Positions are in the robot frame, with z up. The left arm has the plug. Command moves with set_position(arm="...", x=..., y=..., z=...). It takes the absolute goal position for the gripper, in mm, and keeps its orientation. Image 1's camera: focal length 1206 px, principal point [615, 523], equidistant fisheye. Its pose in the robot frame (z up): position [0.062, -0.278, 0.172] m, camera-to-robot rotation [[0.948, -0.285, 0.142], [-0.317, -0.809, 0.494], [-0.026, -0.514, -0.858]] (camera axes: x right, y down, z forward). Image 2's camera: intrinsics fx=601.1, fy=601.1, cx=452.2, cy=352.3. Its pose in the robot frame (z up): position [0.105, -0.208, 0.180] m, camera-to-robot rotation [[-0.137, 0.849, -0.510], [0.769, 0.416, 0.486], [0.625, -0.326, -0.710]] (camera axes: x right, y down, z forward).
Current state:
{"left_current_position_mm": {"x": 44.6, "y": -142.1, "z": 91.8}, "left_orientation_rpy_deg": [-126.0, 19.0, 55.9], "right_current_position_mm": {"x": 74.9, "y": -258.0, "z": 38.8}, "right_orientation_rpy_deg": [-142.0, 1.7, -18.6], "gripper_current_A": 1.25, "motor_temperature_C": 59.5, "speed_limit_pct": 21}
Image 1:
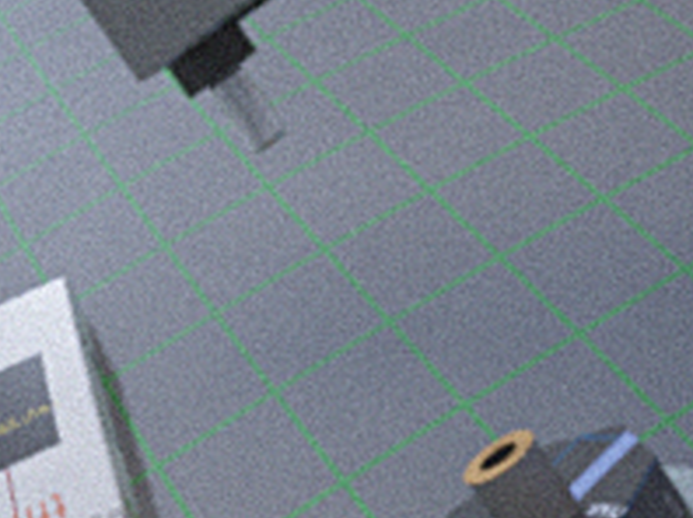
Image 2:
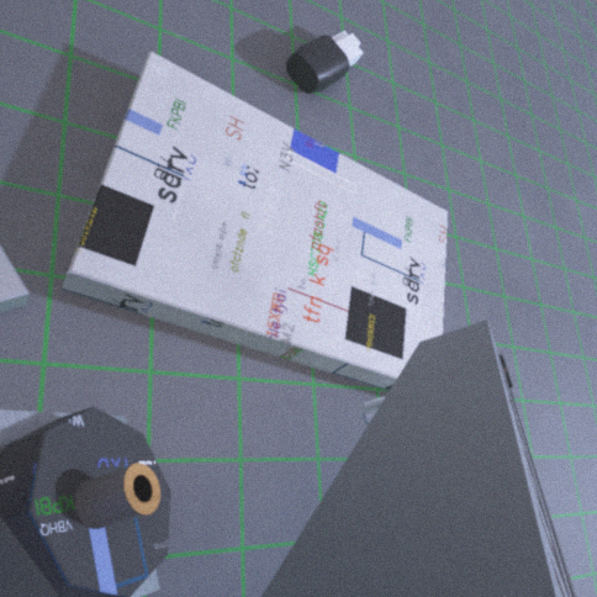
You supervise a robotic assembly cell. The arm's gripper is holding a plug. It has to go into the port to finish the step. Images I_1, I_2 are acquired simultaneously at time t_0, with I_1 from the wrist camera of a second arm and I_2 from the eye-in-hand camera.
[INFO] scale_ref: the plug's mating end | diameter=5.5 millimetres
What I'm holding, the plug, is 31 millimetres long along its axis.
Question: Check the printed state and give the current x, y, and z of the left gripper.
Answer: {"x": 44.6, "y": -142.1, "z": 91.8}

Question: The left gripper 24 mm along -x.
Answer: set_position(arm="left", x=20.6, y=-142.1, z=91.8)

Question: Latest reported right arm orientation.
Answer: [-142.0, 1.7, -18.6]
